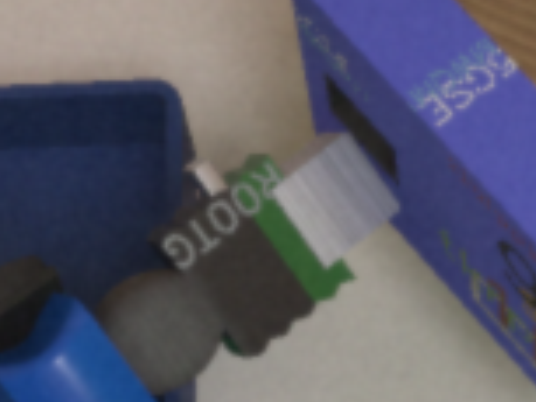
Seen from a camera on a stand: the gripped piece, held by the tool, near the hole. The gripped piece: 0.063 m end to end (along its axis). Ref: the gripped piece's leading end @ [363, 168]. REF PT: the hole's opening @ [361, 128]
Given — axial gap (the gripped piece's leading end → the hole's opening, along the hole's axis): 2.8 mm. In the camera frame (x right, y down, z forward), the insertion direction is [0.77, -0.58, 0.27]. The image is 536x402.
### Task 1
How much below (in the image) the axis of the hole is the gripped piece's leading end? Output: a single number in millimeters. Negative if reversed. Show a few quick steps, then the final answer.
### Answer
Tip at [363, 168], hole at [361, 128]
Gap along the axis ≈ 2.8 mm
Pushed straight in, it lands at [378, 158]
Its miss has a component of 33.5 px toward the bottom of the picture
Scale that way ≈ 6.74 px/mm
Offset = 33.5 / 6.74 = 5.0 mm
=> 5.0
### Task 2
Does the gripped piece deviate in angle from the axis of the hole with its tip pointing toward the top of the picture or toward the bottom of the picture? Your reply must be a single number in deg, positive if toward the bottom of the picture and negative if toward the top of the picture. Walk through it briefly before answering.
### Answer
Tip at [363, 168]
50 mm back along its center line: [97, 377]
If it were straight, that would be at [90, 368]
The difference has a component of 11.1 px toward the bottom of the picture
At about 6.97 px/mm, that's 11.1 / 6.97 = 1.6 mm
Its rear end leans asin(1.6 / 50) = 2° that way, so its tip points toward the top of the picture
=> -2
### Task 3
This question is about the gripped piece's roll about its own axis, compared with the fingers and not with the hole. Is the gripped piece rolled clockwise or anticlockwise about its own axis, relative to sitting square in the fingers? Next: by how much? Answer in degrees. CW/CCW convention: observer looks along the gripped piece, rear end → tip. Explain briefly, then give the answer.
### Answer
Across its tip, its midline runs from [338, 132] to [389, 204]
Square in the fingers, that would run from [334, 136] to [393, 201]
So it's rolled about 28° clockwise
=> clockwise, 28°
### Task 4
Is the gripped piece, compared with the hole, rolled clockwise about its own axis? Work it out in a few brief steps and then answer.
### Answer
Across its tip, its midline runs from [338, 132] to [389, 204]
Matched to the hole, that would run from [334, 138] to [393, 199]
So it's rolled about 35° clockwise
=> yes
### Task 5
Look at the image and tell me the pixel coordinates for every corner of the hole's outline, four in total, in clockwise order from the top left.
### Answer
[324, 72], [393, 147], [397, 184], [331, 111]
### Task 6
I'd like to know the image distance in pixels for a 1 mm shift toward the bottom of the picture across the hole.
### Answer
6.8
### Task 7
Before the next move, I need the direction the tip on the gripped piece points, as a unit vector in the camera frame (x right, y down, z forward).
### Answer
[0.74, -0.61, 0.29]
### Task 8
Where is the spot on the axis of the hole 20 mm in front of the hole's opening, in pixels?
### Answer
[253, 207]
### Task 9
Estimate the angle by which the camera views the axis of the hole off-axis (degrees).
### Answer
76°
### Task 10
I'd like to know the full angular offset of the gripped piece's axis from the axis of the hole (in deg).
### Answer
2°
